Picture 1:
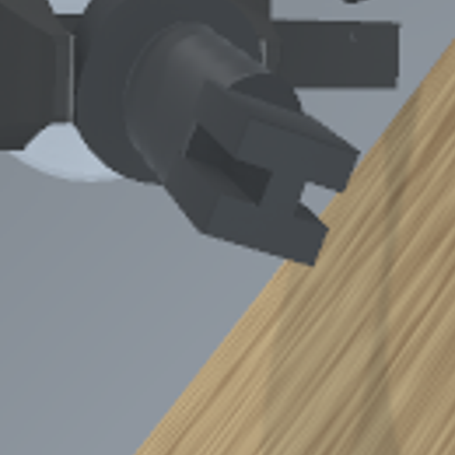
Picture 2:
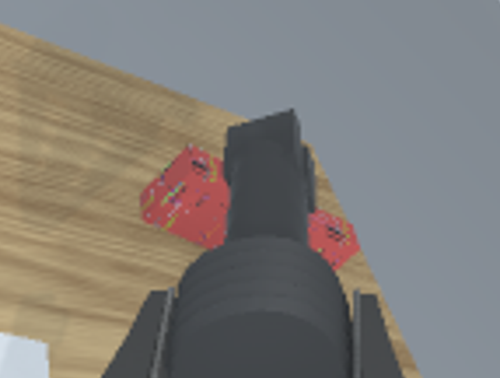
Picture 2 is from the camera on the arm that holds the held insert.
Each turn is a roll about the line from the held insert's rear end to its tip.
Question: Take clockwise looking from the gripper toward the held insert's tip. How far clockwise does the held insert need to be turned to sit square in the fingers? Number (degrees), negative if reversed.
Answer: 19

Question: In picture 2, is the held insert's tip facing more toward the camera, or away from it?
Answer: Away

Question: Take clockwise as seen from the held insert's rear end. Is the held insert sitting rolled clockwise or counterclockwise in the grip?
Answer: Counterclockwise

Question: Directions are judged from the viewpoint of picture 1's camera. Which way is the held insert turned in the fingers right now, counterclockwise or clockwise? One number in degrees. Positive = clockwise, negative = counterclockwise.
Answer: 19
